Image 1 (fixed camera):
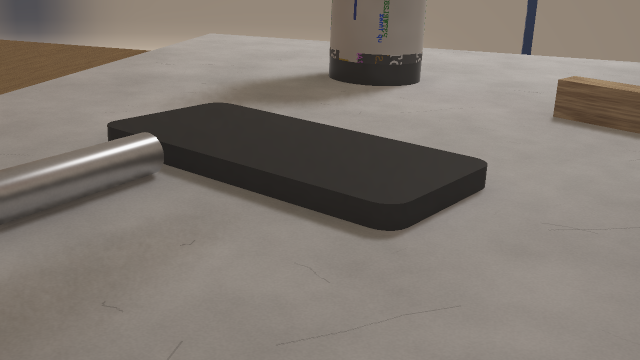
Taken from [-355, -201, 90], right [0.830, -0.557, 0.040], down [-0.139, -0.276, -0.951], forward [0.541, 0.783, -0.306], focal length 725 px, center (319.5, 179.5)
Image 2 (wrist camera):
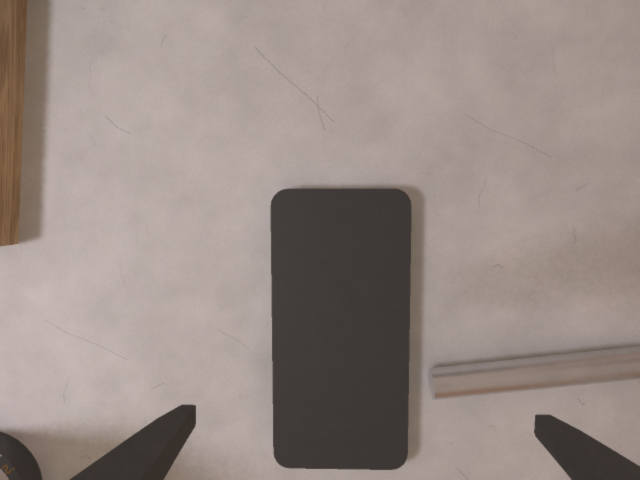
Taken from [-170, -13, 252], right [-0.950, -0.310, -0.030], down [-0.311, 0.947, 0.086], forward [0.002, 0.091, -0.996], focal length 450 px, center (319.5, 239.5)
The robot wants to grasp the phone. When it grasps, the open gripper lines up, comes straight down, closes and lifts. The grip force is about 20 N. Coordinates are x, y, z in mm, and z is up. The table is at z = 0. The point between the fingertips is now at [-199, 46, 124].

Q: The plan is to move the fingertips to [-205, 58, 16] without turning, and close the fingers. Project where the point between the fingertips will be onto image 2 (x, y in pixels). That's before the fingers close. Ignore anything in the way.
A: [354, 346]

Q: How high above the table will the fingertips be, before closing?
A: 16 mm

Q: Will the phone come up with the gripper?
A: No.
